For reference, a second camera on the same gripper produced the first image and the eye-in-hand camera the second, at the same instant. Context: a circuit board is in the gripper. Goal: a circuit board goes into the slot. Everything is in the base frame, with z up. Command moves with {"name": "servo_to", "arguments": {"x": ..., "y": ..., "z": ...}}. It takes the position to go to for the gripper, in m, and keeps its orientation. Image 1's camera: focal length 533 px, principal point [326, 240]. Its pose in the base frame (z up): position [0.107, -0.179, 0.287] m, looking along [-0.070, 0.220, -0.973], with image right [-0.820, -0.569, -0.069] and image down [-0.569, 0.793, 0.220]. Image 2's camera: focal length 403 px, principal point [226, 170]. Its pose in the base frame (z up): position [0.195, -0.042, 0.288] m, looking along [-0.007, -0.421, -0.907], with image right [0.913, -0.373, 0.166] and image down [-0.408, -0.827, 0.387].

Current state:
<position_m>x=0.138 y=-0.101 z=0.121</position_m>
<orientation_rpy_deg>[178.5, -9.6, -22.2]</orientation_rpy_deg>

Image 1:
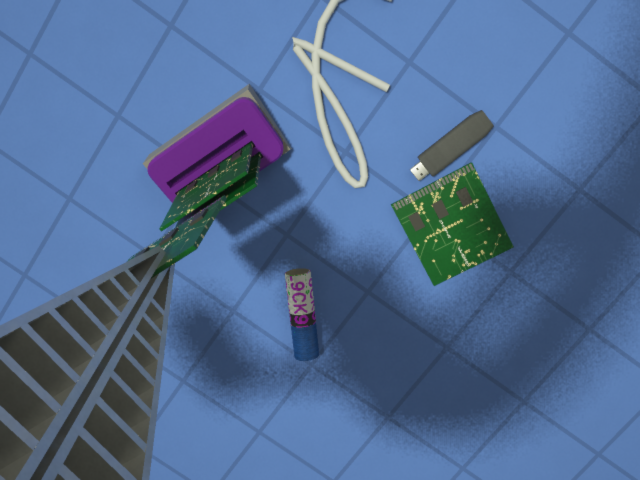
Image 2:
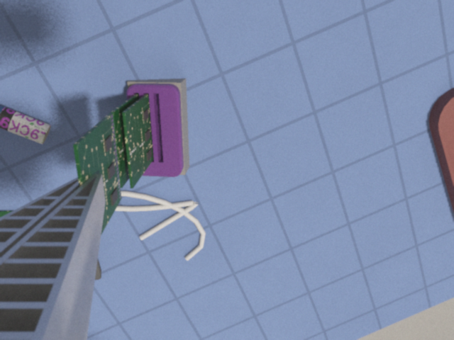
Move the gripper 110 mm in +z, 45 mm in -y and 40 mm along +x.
{"name": "servo_to", "arguments": {"x": 0.178, "y": -0.146, "z": 0.231}}

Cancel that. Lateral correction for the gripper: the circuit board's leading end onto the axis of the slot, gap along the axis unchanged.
{"name": "servo_to", "arguments": {"x": 0.140, "y": -0.108, "z": 0.122}}

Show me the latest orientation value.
[178.5, -9.6, -22.2]
